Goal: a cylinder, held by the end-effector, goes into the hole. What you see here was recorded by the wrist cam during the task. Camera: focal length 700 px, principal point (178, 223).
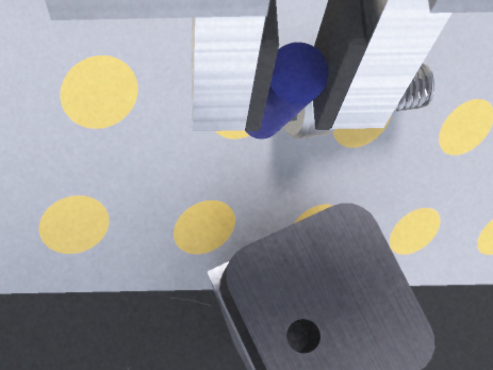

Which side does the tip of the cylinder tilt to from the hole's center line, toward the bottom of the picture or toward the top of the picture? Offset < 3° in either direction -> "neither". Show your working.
Tip at (261, 118)
30 mm back along its center line: (290, 81)
If it were straight, that would be at (290, 35)
The difference has a component of 44.0 px toward the bottom of the picture
At about 8.35 px/mm, that's 44.0 / 8.35 = 5.3 mm
Its back end leans asin(5.3 / 30) = 10° that way, so its tip points toward the top of the picture
Final answer: up
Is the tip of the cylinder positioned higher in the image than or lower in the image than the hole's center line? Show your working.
Tip at (261, 118), hole at (303, 336)
Gap along the axis ≈ 41.0 mm
Pushed straight in, it lands at (240, 178)
Its miss has a component of 157.8 px toward the top of the picture
Scale that way ≈ 4.74 px/mm
Offset = 157.8 / 4.74 = 33.3 mm
Final answer: higher
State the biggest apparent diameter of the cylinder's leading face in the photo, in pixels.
42
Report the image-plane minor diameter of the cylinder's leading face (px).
41
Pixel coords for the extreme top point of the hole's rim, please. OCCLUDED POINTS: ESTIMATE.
(303, 318)
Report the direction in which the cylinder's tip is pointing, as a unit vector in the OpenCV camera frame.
[0.01, -0.01, 1.00]
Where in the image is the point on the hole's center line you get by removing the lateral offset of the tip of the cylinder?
(349, 334)
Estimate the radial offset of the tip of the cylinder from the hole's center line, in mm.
35.5
